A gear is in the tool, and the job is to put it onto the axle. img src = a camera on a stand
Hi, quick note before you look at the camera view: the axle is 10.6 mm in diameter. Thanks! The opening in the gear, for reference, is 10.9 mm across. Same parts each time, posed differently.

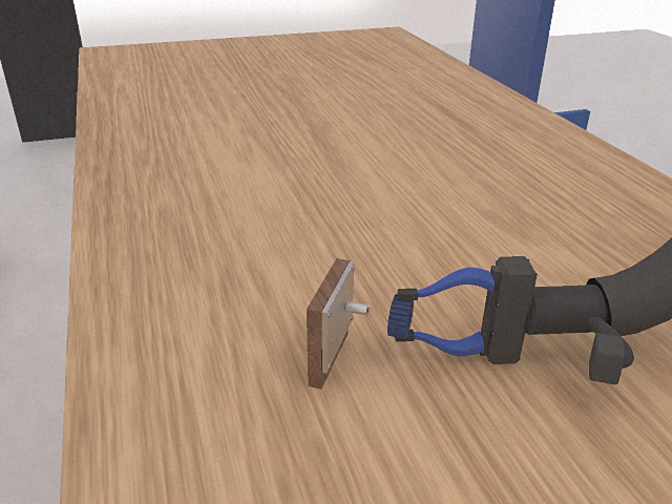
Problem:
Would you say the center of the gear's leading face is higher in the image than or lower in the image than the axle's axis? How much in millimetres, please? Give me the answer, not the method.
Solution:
0.0 mm
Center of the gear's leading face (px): (392, 314)
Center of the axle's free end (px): (369, 310)
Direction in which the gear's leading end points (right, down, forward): [-0.96, -0.16, 0.24]

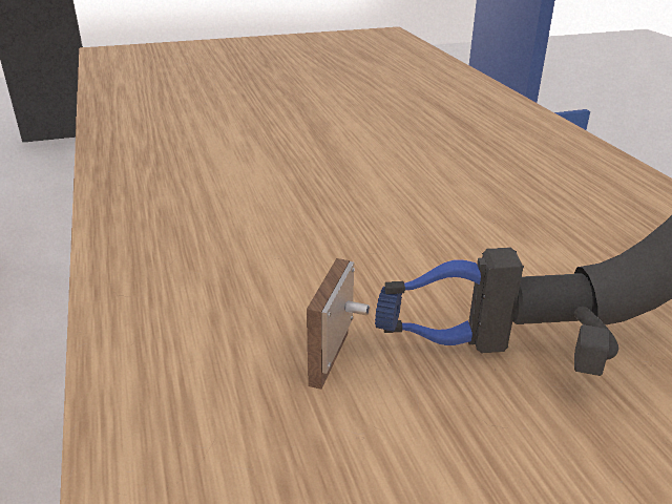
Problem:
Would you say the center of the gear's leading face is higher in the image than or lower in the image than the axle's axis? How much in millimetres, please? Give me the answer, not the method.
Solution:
Higher, 5.0 mm
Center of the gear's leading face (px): (380, 307)
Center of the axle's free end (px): (369, 310)
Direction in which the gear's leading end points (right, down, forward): [-0.96, -0.16, 0.24]

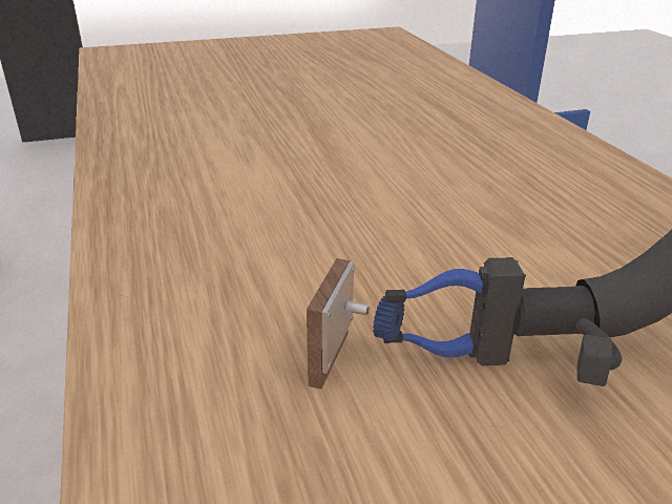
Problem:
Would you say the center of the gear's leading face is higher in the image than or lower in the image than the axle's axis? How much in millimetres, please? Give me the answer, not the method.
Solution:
Lower, 3.2 mm
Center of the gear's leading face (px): (380, 316)
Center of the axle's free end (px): (369, 310)
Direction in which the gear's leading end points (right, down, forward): [-0.91, -0.20, 0.36]

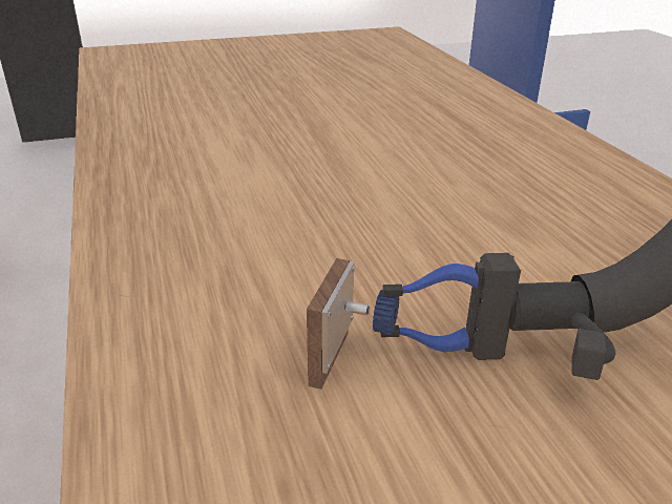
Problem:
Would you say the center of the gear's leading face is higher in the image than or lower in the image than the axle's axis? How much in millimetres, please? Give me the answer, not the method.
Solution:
Higher, 1.3 mm
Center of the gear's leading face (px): (377, 310)
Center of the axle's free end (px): (369, 310)
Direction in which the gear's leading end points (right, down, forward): [-0.96, -0.16, 0.25]

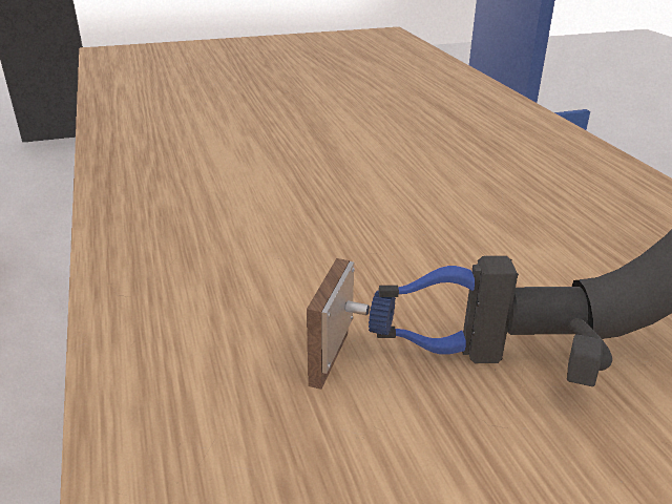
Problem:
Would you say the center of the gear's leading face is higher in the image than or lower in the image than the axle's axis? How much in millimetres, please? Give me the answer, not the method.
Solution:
Higher, 0.1 mm
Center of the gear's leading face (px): (373, 311)
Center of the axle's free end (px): (369, 310)
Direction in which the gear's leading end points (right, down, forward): [-0.96, -0.16, 0.24]

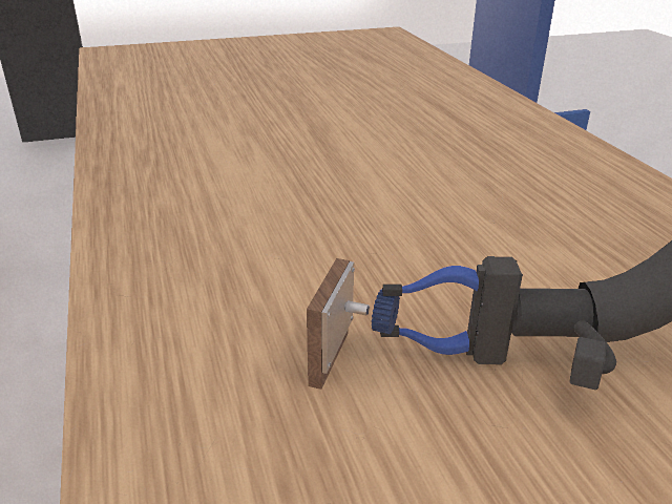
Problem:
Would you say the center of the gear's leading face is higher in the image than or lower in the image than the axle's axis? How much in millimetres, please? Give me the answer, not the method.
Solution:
Higher, 2.0 mm
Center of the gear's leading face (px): (377, 309)
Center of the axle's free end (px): (369, 310)
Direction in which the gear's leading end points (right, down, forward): [-0.94, -0.18, 0.27]

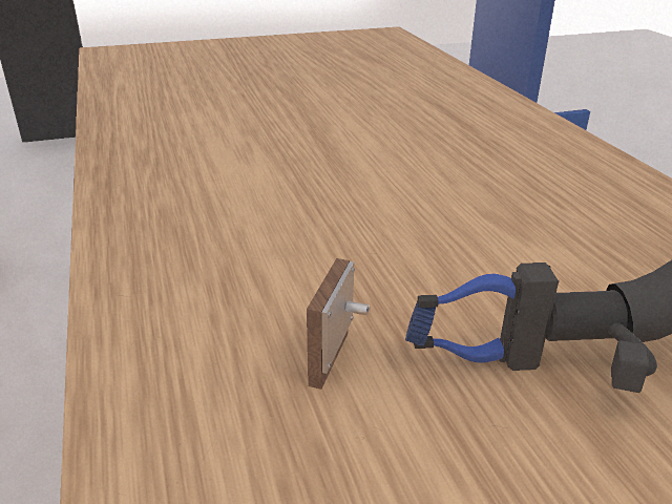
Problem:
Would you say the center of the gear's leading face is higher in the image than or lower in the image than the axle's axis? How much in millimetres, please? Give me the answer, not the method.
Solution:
Lower, 1.5 mm
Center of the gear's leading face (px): (411, 320)
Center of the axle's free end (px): (369, 310)
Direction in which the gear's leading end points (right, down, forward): [-0.95, -0.31, 0.05]

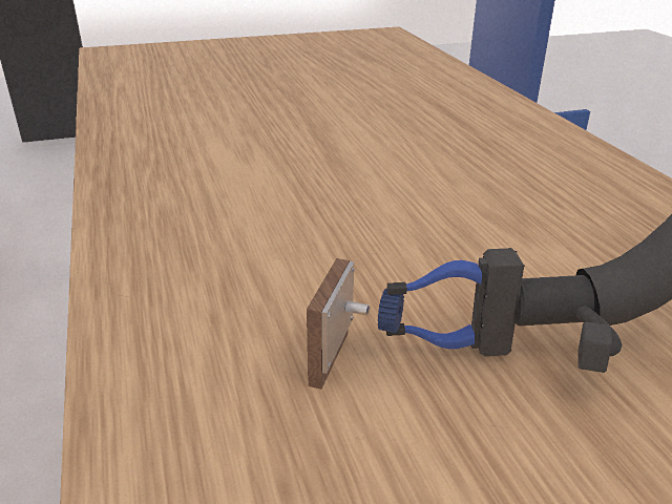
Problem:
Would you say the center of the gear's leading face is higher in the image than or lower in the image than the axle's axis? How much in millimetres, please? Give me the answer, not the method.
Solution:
Higher, 3.6 mm
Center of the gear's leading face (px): (382, 309)
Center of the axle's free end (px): (369, 310)
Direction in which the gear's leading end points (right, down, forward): [-0.96, -0.14, 0.26]
